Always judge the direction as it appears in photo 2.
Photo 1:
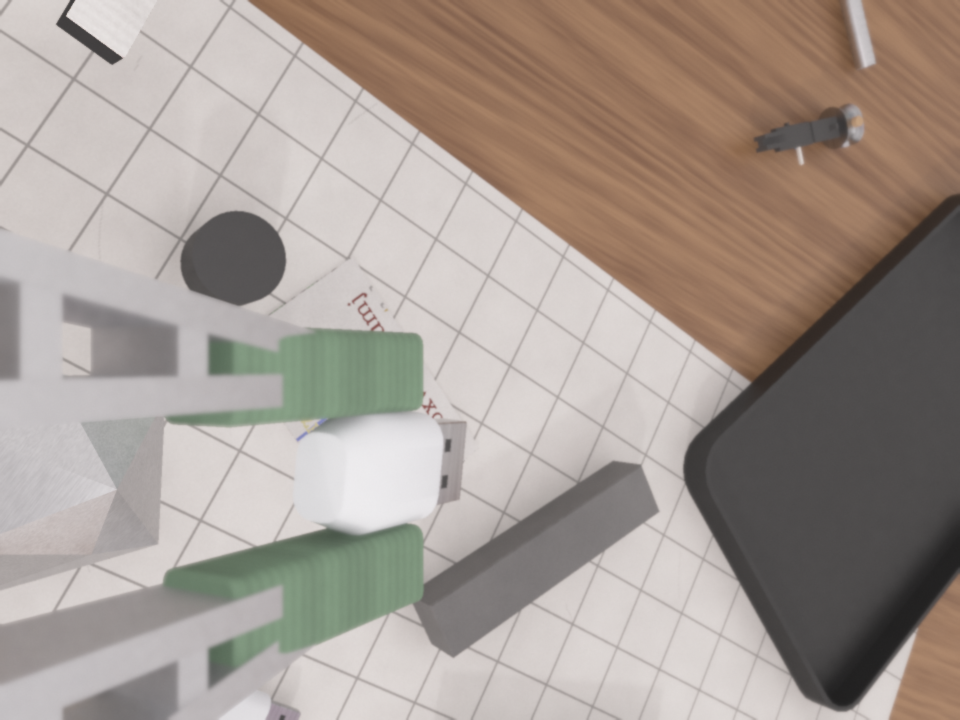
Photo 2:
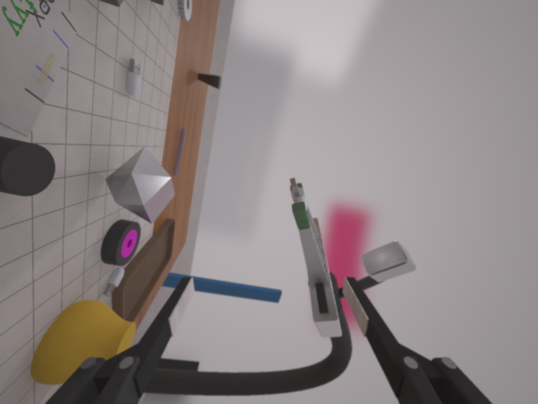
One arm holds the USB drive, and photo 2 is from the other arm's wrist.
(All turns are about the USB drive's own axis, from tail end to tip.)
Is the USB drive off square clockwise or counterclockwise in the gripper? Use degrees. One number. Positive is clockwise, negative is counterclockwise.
-5
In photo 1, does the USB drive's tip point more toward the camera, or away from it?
Away
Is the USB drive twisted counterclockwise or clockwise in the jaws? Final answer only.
Counterclockwise
